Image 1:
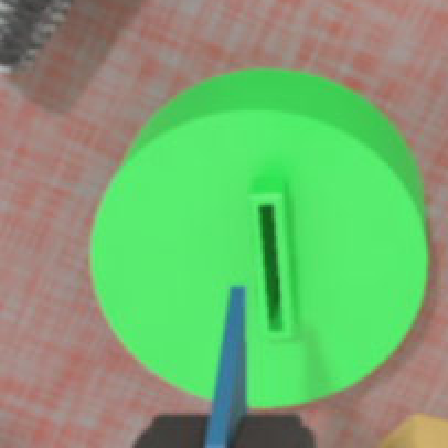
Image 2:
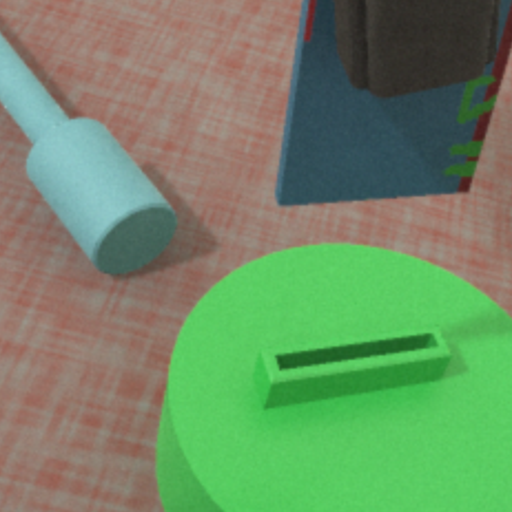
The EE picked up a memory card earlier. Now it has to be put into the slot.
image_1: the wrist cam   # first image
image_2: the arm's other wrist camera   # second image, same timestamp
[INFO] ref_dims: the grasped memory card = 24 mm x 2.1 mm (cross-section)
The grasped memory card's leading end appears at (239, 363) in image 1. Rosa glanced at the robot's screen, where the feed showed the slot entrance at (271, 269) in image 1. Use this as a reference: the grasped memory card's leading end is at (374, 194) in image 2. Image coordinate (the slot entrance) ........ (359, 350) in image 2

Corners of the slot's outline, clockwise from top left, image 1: (258, 204), (274, 204), (283, 331), (268, 332)
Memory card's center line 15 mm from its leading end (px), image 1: (230, 437)
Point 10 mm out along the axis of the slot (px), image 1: (263, 305)
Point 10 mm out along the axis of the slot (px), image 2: (376, 305)
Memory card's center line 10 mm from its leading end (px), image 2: (388, 128)
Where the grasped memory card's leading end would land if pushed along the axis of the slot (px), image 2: (319, 357)
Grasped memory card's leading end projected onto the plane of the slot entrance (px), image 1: (267, 237)
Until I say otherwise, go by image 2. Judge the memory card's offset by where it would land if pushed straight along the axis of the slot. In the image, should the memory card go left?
No
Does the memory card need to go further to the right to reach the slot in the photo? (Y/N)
Y
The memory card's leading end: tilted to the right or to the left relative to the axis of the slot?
Right
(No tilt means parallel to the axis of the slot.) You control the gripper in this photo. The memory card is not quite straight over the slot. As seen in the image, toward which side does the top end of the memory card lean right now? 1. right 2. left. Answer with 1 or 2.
2
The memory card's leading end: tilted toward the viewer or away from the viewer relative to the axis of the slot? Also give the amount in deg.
Toward, 2°
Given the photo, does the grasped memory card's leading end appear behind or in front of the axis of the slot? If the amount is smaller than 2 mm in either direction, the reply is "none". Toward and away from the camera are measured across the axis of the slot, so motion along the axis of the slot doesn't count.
In front
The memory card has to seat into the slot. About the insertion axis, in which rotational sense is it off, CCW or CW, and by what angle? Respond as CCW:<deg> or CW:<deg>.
CW:3
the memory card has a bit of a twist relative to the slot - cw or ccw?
cw
